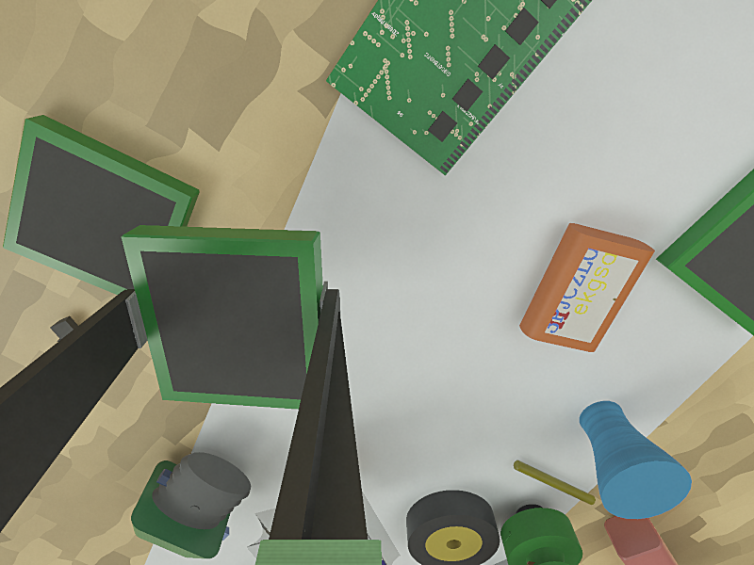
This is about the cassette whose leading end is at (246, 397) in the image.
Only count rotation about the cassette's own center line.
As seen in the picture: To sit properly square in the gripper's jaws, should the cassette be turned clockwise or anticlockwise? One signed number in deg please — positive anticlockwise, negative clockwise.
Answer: 6
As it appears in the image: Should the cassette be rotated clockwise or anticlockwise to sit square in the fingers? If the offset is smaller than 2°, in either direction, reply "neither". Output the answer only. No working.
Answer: Anticlockwise
